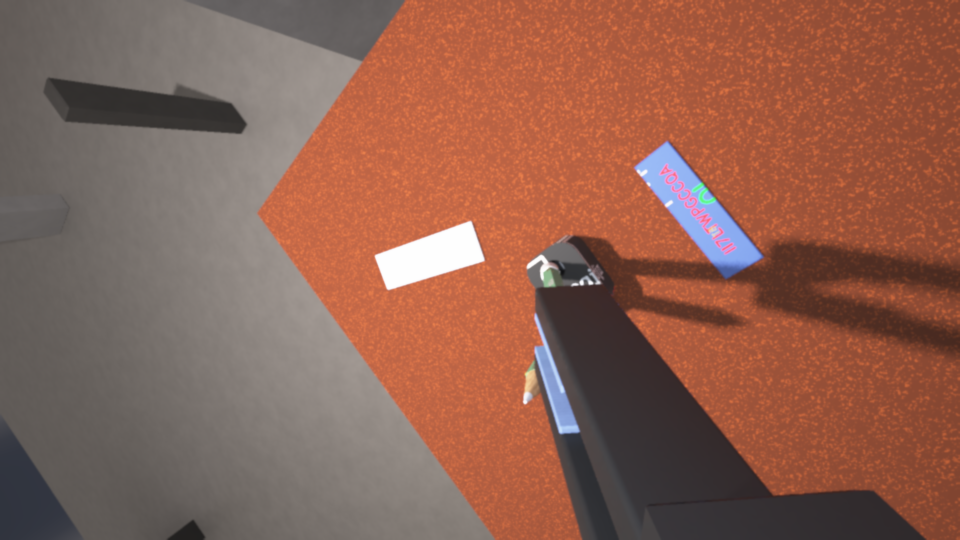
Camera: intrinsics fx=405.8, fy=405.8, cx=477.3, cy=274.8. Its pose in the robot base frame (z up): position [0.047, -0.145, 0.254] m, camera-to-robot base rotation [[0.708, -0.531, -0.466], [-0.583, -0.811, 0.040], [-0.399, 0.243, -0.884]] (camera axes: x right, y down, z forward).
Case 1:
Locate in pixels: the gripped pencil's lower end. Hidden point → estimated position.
(549, 270)
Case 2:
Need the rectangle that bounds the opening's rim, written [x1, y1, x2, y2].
[545, 260, 564, 279]
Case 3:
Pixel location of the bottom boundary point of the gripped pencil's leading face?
(549, 277)
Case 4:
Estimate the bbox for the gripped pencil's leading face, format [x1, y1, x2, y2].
[542, 263, 556, 277]
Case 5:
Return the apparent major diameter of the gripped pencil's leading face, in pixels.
14 px
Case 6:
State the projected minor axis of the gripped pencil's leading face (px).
14 px
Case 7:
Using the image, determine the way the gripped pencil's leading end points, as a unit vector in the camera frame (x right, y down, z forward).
[0.12, -0.21, 0.97]
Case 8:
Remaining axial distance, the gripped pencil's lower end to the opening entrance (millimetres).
2.2 mm
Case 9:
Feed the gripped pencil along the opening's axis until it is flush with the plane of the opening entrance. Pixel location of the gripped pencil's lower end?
(550, 269)
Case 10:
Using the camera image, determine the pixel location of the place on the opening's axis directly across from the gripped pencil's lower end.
(553, 270)
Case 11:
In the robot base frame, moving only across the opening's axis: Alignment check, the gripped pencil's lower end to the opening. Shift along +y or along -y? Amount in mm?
-y, 1.5 mm
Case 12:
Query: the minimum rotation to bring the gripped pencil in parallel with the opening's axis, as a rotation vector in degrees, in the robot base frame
[-8, -15, 0]
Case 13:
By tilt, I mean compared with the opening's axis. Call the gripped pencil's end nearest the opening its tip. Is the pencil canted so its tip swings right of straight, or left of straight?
Left
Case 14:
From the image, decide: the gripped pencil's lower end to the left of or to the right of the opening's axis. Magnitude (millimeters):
Left, 2.6 mm
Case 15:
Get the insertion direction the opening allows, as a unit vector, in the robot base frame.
[0.00, 0.00, -1.00]
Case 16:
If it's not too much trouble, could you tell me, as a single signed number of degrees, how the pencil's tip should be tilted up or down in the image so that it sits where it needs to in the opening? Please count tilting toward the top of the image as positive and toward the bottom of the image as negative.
+3°
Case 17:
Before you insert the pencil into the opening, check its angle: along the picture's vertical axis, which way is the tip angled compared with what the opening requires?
Down
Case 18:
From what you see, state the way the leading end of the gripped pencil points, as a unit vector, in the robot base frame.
[-0.26, 0.14, -0.96]
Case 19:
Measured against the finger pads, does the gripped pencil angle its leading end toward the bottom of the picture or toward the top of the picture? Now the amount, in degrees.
Down, 10°
